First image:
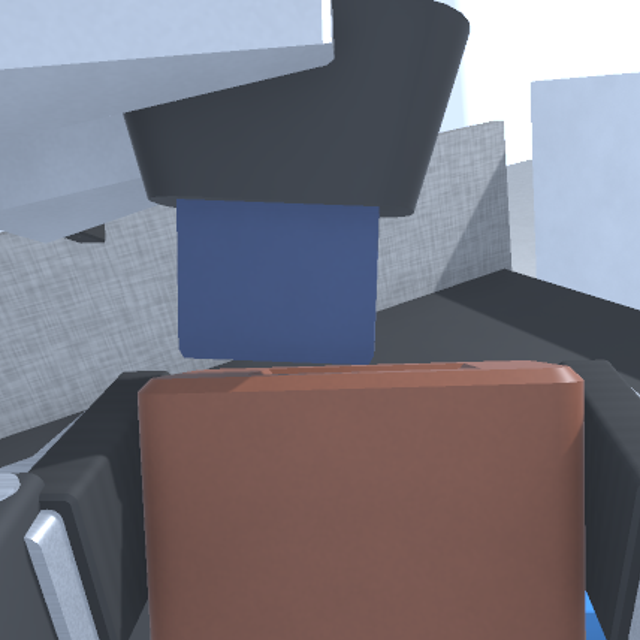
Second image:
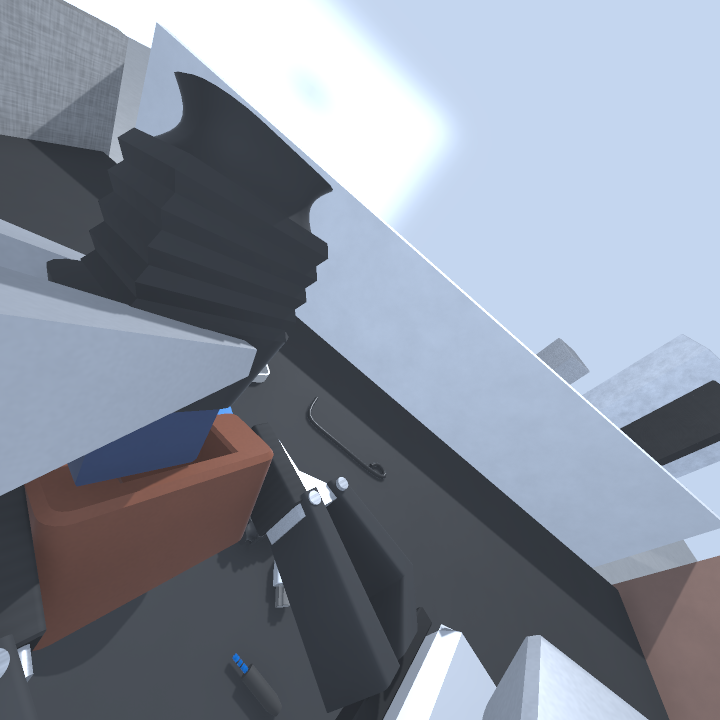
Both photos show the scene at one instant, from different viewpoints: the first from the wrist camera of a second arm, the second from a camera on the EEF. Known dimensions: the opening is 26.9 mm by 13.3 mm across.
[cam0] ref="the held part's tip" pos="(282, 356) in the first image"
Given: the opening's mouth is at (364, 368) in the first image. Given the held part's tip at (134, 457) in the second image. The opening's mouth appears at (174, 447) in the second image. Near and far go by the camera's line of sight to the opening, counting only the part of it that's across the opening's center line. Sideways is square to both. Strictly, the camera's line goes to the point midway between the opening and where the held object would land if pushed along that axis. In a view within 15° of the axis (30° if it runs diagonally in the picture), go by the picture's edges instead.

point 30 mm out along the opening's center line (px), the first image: (357, 141)
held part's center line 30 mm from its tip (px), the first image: (285, 113)
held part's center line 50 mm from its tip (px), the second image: (217, 258)
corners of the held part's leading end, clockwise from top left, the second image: (63, 452), (175, 437), (192, 461), (76, 486)
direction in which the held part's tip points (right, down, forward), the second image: [-0.48, 0.85, 0.22]
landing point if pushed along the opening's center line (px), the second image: (132, 464)
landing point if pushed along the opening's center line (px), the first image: (283, 371)

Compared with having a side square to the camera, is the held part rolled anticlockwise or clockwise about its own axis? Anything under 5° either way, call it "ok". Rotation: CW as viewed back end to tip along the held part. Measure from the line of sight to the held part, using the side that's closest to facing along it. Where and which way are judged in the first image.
clockwise

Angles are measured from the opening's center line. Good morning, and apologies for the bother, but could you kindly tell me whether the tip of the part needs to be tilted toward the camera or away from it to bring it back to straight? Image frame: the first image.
Toward

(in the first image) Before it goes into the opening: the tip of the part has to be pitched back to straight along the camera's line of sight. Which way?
Toward the lens

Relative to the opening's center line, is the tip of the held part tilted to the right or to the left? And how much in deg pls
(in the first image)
left, 3.3°

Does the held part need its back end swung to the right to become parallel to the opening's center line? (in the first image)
no

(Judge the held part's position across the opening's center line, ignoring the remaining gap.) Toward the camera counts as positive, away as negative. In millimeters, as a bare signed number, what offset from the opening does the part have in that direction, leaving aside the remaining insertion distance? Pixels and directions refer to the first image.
1.8

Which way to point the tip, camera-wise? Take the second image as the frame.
Toward the camera.

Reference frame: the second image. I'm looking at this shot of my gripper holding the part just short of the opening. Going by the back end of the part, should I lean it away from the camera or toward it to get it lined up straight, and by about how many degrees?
Away from the camera, 2.8°
